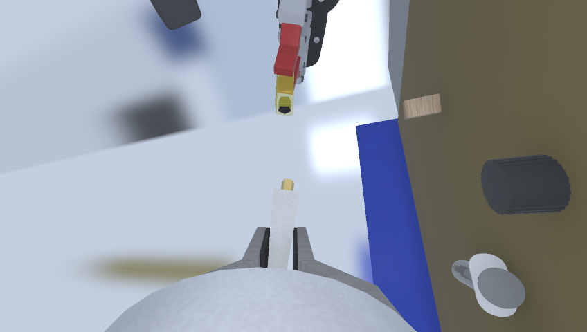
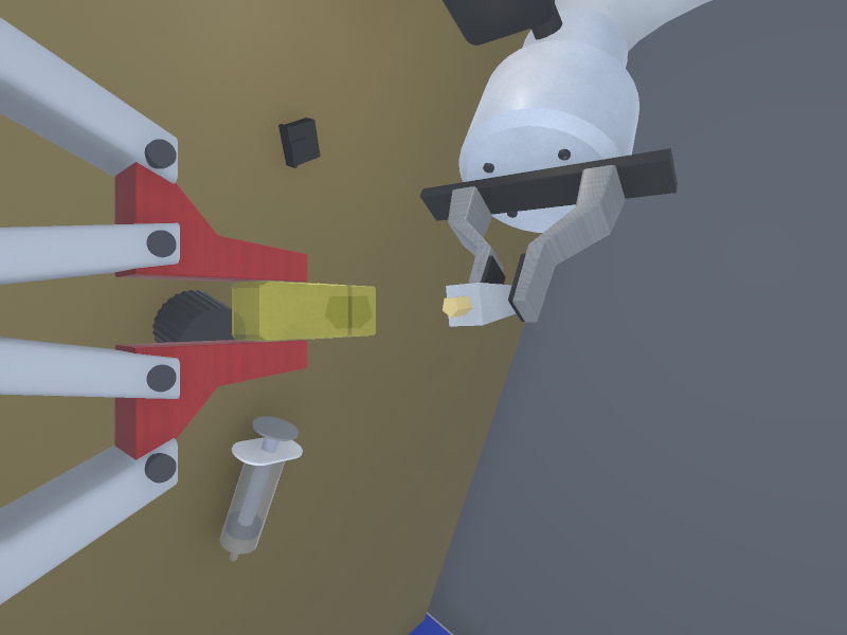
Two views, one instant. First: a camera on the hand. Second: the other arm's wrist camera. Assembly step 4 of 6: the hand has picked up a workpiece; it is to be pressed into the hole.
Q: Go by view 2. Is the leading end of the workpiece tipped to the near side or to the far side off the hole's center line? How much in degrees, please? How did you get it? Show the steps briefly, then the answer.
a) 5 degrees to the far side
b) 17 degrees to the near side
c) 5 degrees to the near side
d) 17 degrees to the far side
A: Leading end at [449, 306]
30 mm back along its center line: [497, 301]
If it were straight, that would be at [491, 307]
The difference has a component of 6.3 px to the near side
At about 2.34 px/mm, that's 6.3 / 2.34 = 2.7 mm
Its back end leans asin(2.7 / 30) = 5° that way, so its leading end points to the far side
Answer: a
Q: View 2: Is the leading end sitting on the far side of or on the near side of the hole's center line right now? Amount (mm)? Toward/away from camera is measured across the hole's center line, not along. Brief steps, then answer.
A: View 2: leading end at [449, 306], hole at [359, 311]
View 1: leading end at [288, 180], hole at [284, 109]
Let g be the gap along the axis, d the offset away from view 2's camera, and s the offset downward in view 2
s ≈ -1.4 mm
In view 2 it looks 30.5 mm out along the axis: 0.67 g - 0.74 d - 0.01 s = 30.5
In view 1 it looks 3.6 mm across the axis (right is positive): 1.0 d + 0.07 s = 3.6
Solving: g = 49.6 mm, d = 3.7 mm
Answer: Far side, 3.7 mm
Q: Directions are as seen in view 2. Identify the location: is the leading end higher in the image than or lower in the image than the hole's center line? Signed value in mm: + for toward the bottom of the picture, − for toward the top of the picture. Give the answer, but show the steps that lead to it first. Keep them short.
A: Leading end at [449, 306], hole at [359, 311]
Gap along the axis ≈ 49.5 mm
Pushed straight in, it lands at [348, 305]
Its miss has a component of 5.4 px toward the top of the picture
Scale that way ≈ 3.86 px/mm
Offset = 5.4 / 3.86 = 1.4 mm
Answer: -1.4
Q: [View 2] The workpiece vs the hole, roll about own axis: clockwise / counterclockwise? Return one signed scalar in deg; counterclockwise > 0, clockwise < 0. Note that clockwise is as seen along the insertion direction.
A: -3
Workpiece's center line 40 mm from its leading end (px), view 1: [278, 256]
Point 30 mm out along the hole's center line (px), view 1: [283, 151]
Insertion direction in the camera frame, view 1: [0.02, -0.93, 0.37]
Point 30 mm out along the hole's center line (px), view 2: [425, 311]
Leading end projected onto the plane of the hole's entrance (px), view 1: [290, 108]
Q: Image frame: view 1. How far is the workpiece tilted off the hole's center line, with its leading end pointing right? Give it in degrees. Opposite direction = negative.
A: +5
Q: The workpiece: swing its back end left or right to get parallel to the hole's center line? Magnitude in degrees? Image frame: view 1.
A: Right, 5 degrees
